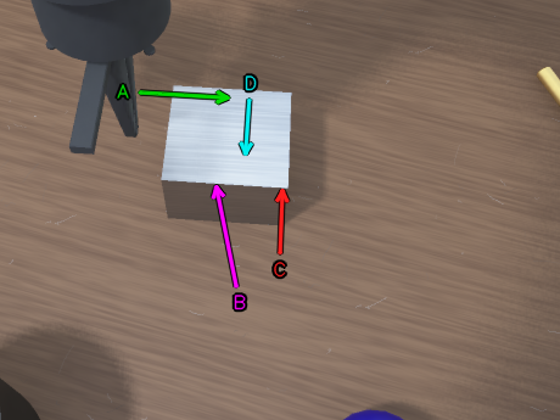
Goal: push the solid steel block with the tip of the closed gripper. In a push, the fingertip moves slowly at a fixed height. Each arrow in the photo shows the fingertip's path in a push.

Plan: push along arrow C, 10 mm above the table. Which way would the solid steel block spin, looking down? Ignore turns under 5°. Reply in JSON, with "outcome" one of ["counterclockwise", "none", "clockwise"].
{"outcome": "counterclockwise"}
